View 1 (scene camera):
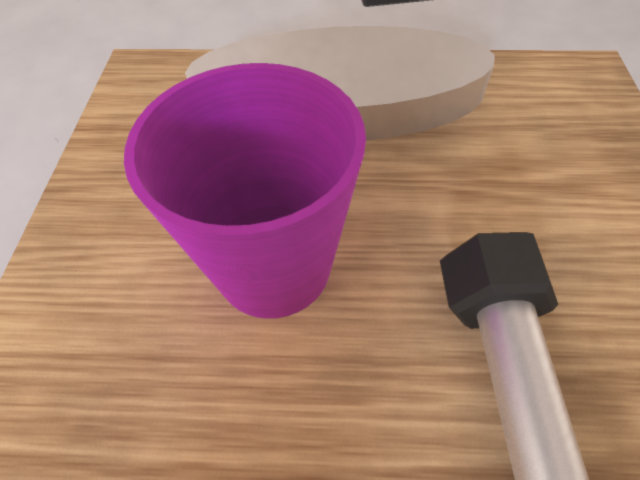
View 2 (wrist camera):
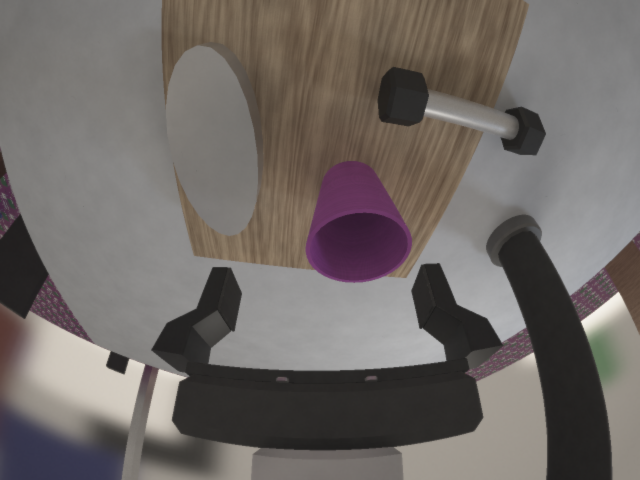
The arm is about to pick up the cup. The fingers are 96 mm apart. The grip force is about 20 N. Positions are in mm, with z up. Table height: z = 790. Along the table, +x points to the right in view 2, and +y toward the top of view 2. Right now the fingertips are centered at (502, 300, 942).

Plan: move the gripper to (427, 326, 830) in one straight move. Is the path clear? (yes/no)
yes

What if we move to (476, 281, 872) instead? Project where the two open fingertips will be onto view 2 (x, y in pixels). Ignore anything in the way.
(229, 221) and (354, 217)

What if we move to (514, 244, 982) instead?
(267, 382) and (419, 377)

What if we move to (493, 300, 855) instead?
(251, 188) and (377, 185)

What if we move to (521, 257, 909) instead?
(285, 279) and (415, 275)

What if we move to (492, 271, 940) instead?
(233, 304) and (387, 303)

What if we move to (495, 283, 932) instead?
(236, 282) and (394, 281)

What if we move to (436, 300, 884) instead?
(172, 214) and (298, 208)

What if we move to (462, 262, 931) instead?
(198, 297) and (336, 299)
